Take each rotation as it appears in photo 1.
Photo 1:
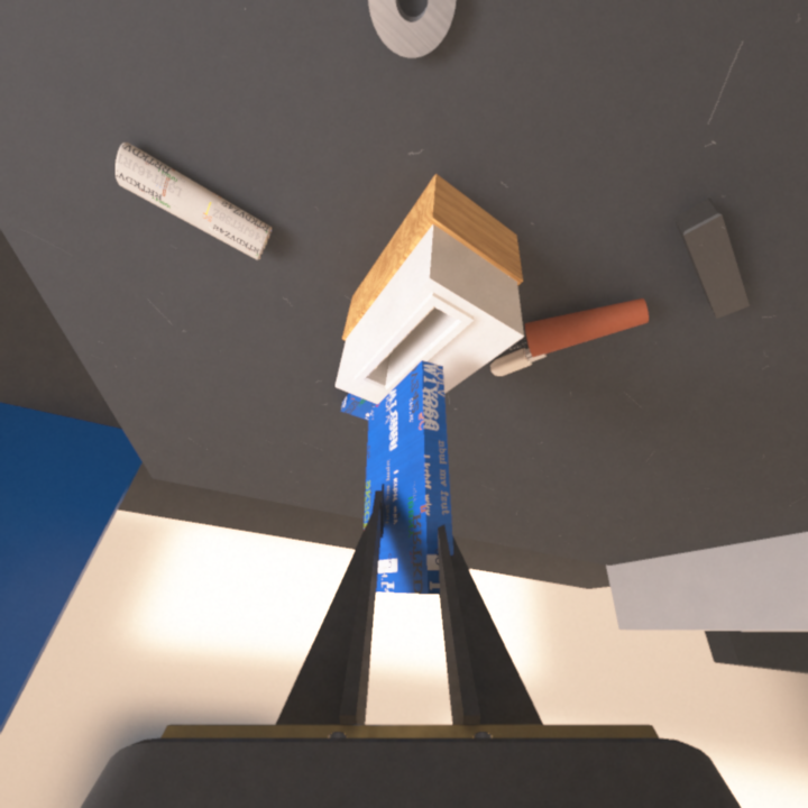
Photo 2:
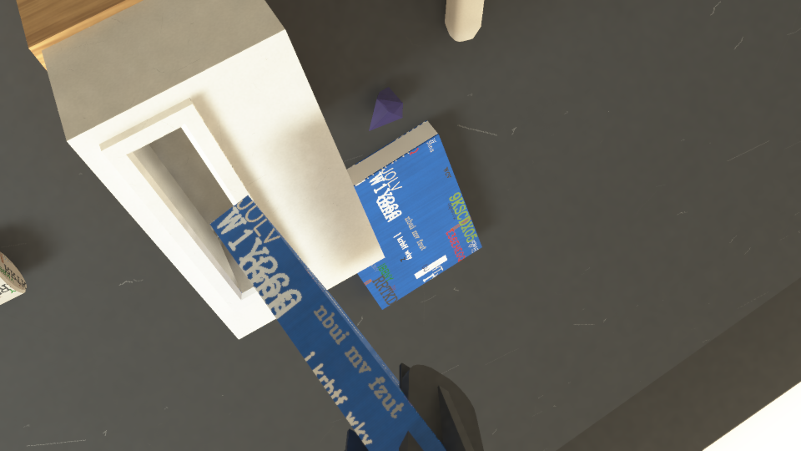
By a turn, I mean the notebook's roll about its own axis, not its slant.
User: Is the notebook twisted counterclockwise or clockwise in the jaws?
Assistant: Clockwise
